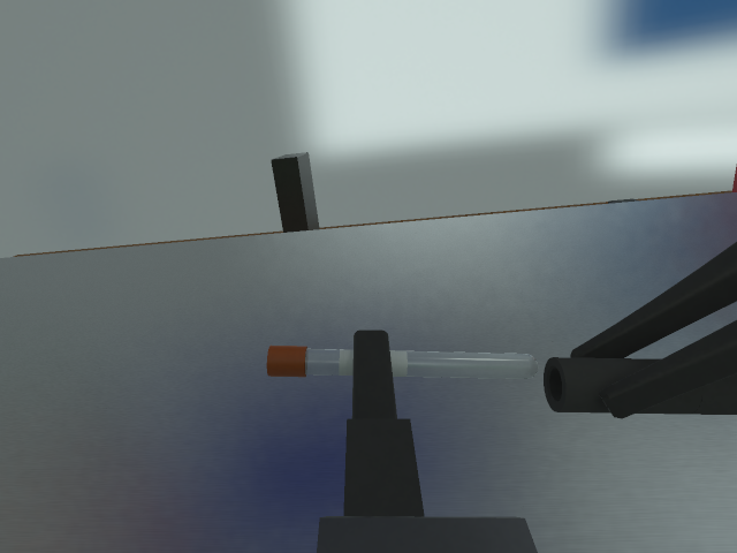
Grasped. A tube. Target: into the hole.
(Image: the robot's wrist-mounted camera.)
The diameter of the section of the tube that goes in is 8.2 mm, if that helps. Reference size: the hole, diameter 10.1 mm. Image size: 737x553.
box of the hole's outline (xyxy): [547, 367, 561, 401]
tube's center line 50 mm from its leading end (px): (384, 363)
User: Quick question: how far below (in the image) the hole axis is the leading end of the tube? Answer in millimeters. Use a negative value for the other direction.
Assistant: -5.5
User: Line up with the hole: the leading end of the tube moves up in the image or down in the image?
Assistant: down
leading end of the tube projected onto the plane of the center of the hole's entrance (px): (544, 366)
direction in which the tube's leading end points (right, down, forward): [1.00, 0.03, 0.02]
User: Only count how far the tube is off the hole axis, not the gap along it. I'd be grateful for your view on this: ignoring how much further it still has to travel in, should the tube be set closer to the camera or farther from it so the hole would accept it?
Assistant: closer
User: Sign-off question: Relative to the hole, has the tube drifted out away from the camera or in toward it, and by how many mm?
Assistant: Out away from the camera, 7.0 mm
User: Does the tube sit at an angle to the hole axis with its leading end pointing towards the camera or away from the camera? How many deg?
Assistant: away, 1.5°
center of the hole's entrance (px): (554, 384)
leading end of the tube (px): (536, 366)
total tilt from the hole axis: 1.5°
